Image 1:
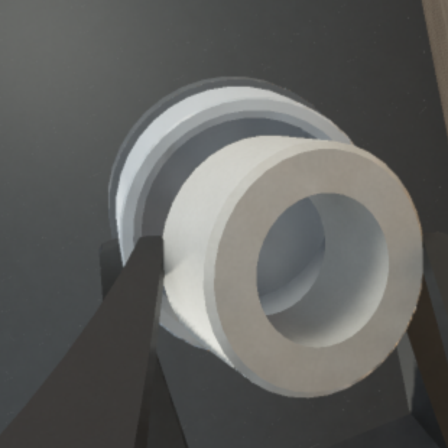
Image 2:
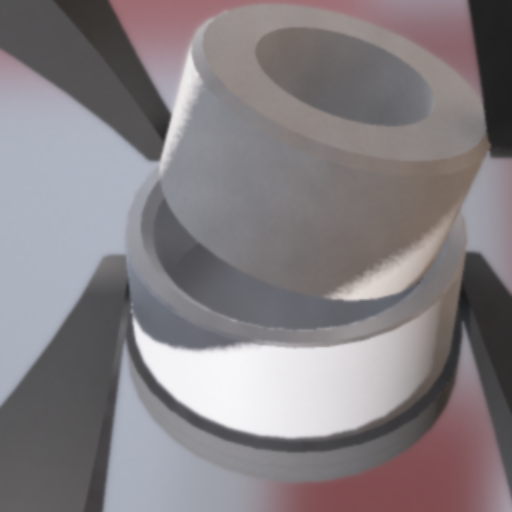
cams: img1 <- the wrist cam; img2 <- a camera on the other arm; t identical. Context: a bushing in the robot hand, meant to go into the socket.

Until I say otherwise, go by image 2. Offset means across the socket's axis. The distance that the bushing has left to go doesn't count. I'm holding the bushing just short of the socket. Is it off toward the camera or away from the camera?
It's off toward the camera.
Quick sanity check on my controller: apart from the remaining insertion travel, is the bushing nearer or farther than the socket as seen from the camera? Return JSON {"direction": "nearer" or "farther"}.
{"direction": "nearer"}
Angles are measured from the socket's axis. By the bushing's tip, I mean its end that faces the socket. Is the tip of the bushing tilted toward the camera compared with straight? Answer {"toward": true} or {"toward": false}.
{"toward": true}
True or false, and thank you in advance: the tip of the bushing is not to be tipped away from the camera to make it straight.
False
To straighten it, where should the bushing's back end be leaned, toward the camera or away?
It should be leaned toward the camera.
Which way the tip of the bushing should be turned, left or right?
It should be turned to the right.
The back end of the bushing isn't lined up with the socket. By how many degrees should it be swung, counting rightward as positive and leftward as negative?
-15°
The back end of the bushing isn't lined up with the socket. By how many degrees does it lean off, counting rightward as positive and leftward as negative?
+15°
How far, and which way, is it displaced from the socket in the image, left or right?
1 mm right
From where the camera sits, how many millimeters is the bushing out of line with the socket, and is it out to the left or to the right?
1 mm, to the right
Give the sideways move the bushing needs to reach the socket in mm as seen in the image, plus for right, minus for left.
-1 mm
